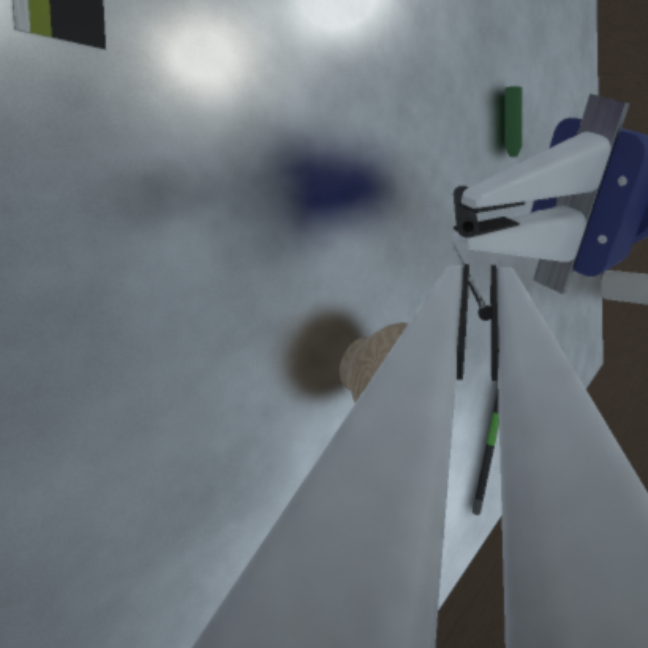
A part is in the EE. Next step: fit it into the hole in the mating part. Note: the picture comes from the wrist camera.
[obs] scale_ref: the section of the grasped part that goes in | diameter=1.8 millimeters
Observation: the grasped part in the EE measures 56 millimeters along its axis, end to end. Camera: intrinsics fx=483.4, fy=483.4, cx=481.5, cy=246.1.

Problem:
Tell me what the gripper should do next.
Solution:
Tilt the part's tail end 8 deg to the left, pivoting on its tip. Move the part 6 mm to the right and 5 mm toward the viewer. Then guide it straight in.

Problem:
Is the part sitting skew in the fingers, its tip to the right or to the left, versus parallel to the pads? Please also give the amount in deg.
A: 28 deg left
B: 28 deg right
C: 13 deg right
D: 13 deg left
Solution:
D

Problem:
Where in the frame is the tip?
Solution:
[451, 242]

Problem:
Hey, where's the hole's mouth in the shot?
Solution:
[467, 227]

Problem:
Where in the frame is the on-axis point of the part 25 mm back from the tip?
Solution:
[464, 268]

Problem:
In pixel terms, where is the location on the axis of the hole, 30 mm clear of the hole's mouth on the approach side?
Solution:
[473, 257]

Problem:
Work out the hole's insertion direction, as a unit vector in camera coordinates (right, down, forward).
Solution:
[-0.08, -0.34, 0.94]

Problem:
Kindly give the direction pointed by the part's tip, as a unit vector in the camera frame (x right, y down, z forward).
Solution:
[-0.22, -0.33, 0.92]

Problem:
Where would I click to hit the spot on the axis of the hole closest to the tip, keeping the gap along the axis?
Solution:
[467, 227]

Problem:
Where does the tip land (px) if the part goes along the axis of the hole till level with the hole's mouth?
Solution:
[451, 241]
